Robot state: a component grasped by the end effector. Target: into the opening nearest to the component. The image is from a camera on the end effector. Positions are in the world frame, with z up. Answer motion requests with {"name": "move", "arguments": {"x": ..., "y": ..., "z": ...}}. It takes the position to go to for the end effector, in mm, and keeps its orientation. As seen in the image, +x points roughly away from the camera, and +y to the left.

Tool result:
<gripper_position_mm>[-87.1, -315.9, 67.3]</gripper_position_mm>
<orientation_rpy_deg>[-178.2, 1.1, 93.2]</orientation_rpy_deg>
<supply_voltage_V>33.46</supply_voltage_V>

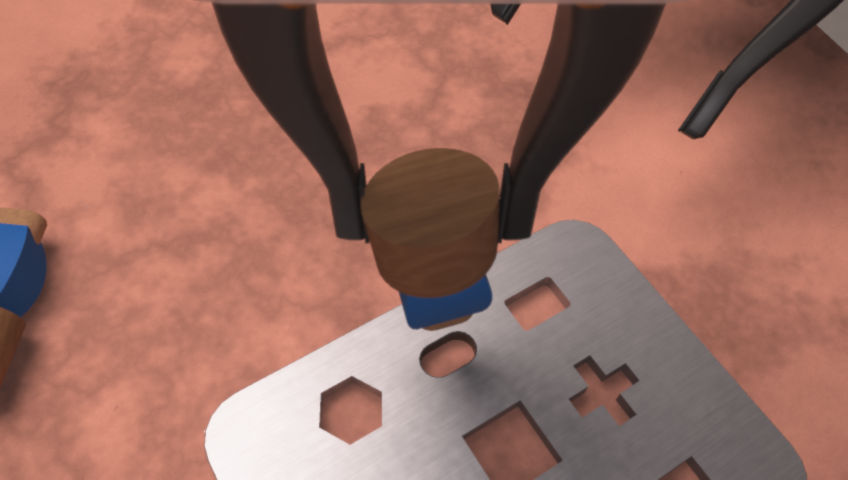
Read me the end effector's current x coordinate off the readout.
-87.1
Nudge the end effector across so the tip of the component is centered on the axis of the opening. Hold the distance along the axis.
{"name": "move", "arguments": {"x": -89.8, "y": -318.1, "z": 67.3}}
